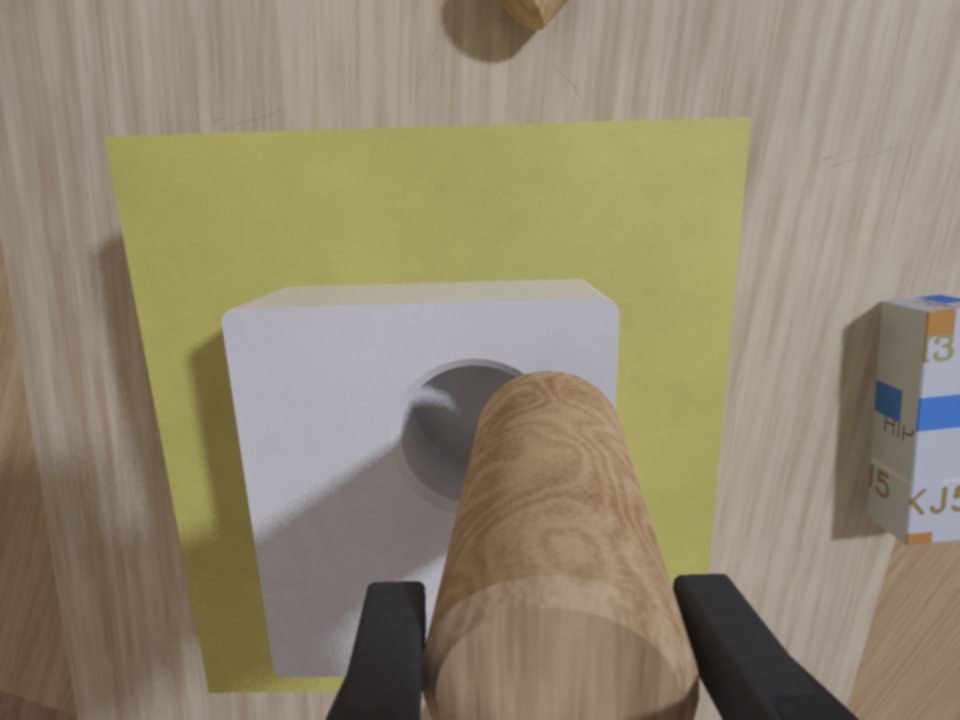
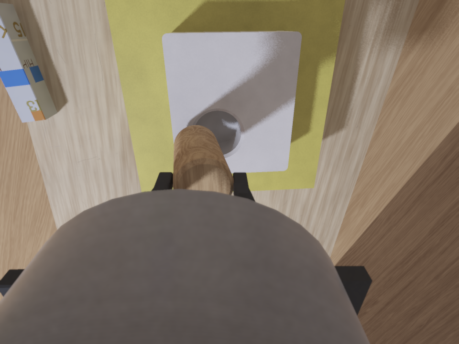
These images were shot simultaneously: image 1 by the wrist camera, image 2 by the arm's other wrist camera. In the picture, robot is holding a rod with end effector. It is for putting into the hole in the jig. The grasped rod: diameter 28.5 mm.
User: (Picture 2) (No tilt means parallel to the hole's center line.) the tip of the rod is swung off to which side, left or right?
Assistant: left
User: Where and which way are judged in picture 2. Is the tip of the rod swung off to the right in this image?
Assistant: No.
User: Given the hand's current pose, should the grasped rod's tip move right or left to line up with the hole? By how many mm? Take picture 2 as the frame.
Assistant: 15 mm right
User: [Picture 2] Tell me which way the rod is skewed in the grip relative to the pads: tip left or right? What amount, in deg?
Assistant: 8° left
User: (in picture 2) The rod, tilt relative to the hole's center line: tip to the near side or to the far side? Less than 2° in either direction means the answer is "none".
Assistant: far side
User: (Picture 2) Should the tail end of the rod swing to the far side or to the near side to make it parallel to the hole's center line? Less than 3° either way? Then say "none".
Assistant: far side
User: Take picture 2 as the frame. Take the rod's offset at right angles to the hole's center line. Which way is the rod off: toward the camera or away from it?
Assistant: Away from the camera, 5 mm.
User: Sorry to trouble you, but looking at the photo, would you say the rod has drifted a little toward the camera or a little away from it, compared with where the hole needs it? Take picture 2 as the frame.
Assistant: away
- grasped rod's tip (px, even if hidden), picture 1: (548, 433)
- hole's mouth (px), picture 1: (474, 440)
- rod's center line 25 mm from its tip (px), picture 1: (550, 502)
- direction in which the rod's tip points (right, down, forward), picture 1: [0.10, -0.32, 0.94]
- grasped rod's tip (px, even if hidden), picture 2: (195, 145)
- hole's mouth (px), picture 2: (217, 135)
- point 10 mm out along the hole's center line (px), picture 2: (218, 140)
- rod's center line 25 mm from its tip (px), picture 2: (198, 159)
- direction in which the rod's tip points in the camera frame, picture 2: [-0.17, -0.41, 0.89]
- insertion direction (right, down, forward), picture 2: [-0.07, -0.48, 0.88]
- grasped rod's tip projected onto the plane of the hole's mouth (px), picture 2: (196, 141)
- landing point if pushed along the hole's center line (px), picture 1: (544, 421)
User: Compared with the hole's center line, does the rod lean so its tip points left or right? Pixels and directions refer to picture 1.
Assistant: right
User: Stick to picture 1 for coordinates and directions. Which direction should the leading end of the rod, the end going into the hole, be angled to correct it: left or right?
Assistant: left
